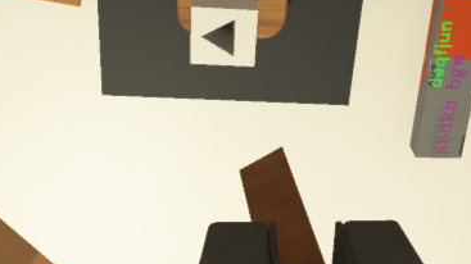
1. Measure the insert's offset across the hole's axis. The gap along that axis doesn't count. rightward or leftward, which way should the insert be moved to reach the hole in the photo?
leftward
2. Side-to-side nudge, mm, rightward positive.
-6.9 mm
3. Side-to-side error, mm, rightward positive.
6.9 mm
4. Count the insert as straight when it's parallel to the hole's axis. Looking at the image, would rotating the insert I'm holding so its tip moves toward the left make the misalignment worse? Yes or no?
Yes
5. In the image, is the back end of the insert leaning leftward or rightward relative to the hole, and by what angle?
Rightward, 5°
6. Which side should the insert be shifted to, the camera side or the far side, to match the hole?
The camera side, 4.4 mm.
